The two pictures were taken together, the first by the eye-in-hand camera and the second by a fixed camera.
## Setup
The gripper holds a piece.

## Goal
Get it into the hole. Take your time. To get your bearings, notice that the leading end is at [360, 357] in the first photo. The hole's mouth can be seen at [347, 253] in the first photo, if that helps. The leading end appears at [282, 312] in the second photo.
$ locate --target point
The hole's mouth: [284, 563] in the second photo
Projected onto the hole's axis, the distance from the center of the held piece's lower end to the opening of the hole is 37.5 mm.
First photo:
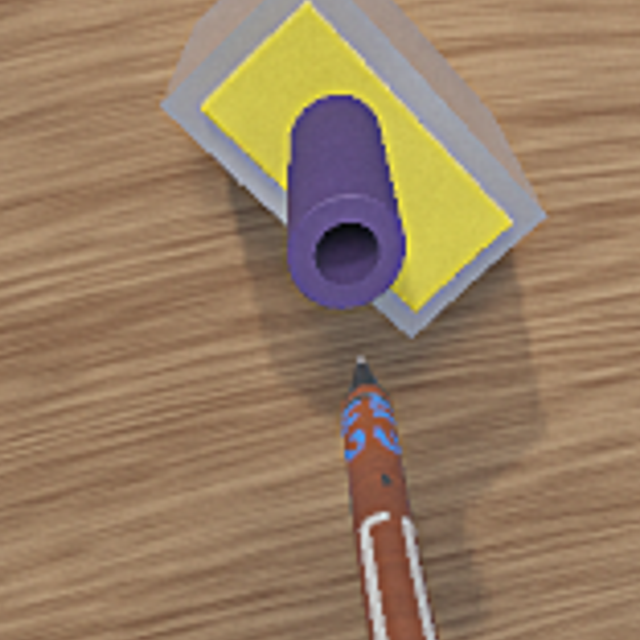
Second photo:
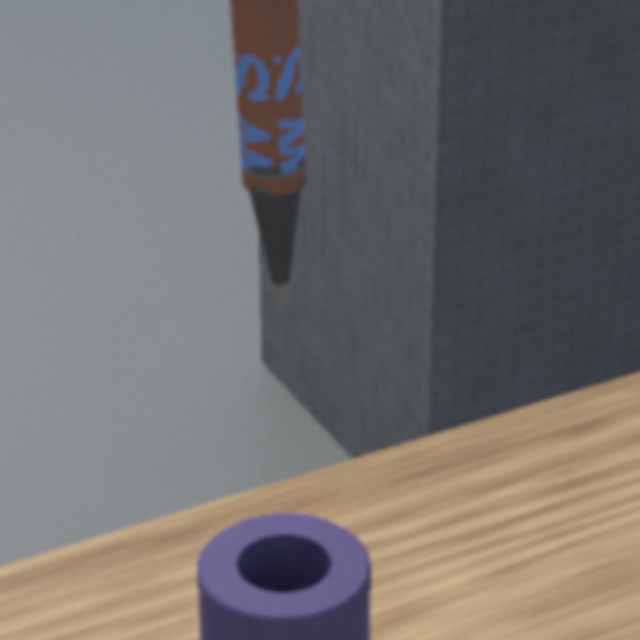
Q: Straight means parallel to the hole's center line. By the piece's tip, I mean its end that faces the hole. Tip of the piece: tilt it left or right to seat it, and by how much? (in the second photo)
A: Left by 2°
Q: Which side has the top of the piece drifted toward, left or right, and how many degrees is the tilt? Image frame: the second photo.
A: Left, 2°
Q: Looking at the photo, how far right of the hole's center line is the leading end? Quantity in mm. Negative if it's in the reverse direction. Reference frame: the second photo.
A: 0.3
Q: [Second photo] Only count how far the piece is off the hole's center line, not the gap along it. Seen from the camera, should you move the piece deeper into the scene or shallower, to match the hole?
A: Deeper
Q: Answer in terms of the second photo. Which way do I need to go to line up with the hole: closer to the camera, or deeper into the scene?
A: Deeper into the scene.
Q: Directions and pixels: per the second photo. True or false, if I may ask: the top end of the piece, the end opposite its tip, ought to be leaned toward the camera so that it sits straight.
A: True
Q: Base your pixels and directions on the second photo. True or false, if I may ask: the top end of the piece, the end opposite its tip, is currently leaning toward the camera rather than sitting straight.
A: False
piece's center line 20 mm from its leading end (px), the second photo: [273, 155]
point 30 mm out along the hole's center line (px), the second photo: [280, 362]
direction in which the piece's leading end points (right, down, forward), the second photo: [0.04, 0.88, 0.48]
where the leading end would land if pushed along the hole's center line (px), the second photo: [286, 567]
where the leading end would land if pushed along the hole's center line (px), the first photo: [347, 258]
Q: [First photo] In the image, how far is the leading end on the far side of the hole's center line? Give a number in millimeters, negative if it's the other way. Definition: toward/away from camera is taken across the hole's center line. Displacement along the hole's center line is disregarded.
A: 0.9
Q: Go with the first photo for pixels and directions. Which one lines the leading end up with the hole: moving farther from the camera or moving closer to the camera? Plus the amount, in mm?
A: 0.9 mm closer
